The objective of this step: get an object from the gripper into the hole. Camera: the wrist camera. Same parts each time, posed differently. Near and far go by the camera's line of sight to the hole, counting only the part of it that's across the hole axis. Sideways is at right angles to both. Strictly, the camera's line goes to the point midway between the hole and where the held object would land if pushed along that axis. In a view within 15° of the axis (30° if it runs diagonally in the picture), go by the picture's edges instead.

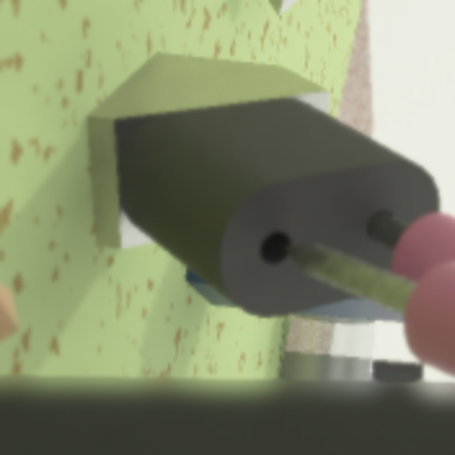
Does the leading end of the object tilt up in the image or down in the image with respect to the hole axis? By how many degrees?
down, 7°

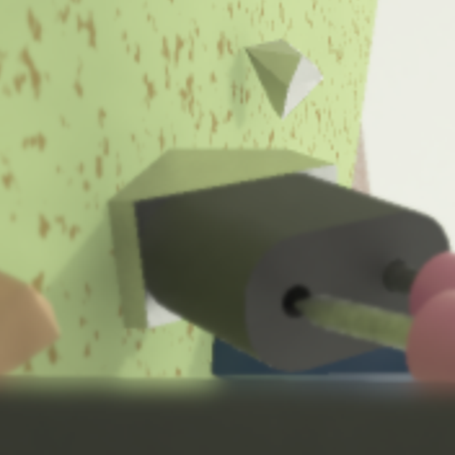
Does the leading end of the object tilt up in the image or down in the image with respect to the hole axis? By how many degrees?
down, 6°

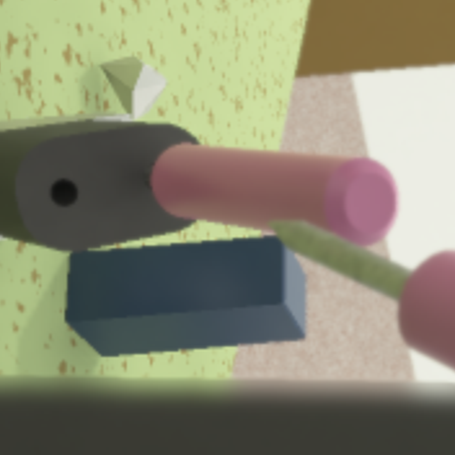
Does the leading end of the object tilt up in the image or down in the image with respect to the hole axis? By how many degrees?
up, 10°

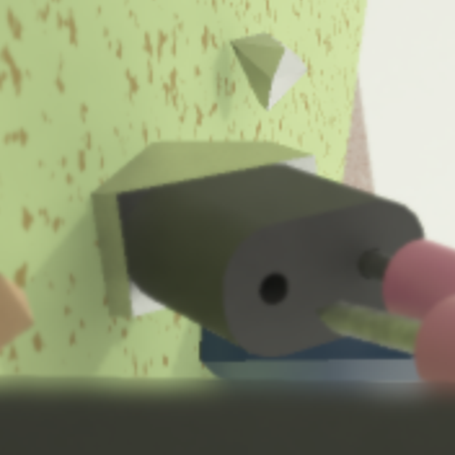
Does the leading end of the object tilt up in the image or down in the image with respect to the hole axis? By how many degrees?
down, 5°

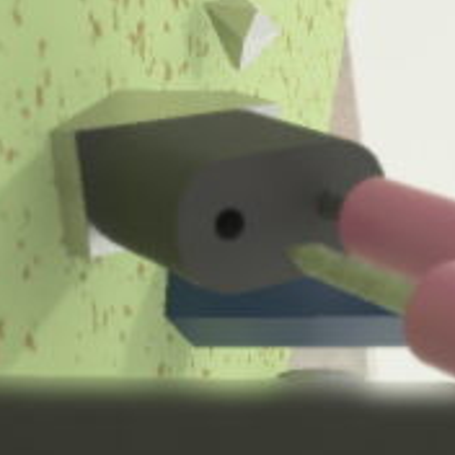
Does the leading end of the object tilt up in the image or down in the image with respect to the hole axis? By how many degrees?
0°

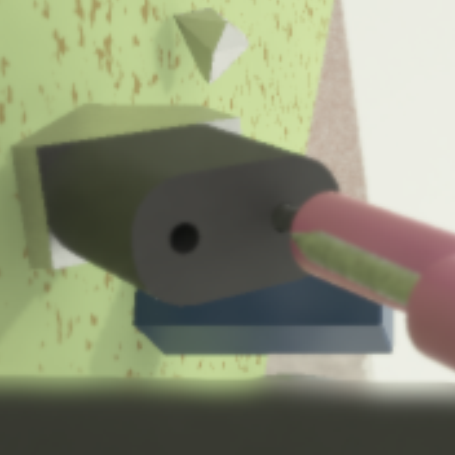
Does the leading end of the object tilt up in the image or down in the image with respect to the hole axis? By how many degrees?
up, 2°

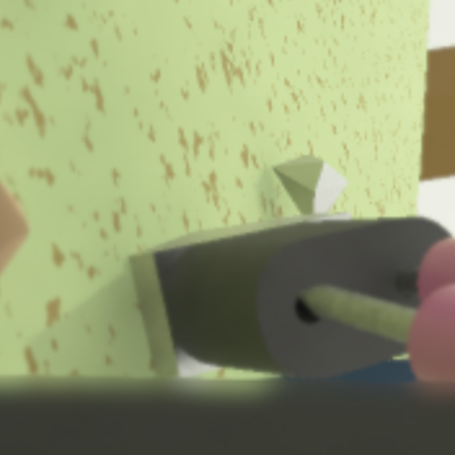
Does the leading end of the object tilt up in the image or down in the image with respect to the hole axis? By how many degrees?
up, 8°

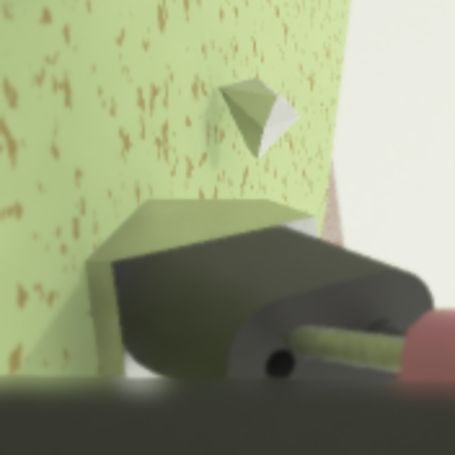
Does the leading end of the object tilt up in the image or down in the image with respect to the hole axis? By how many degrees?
down, 9°
